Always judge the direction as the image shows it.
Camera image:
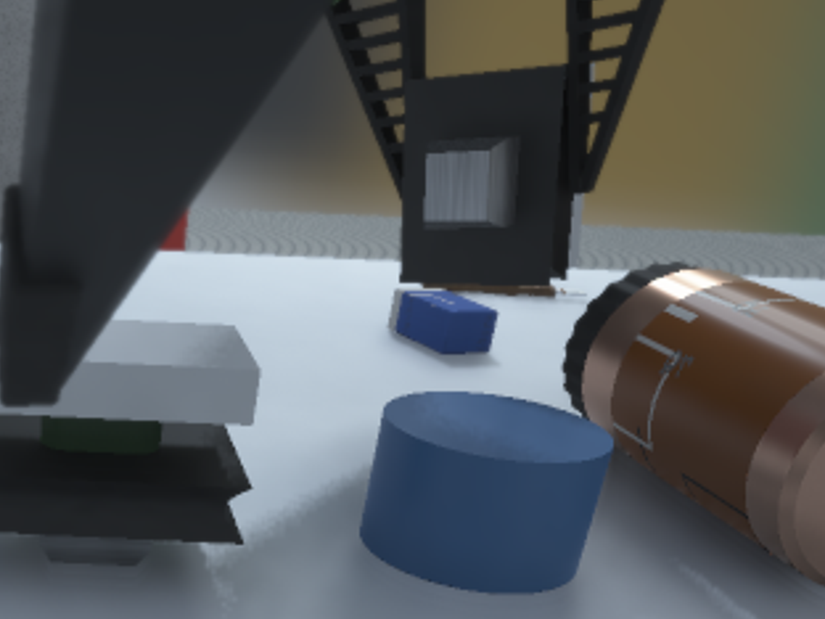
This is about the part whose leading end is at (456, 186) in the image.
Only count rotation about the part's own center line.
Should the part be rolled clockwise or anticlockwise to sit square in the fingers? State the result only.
anticlockwise
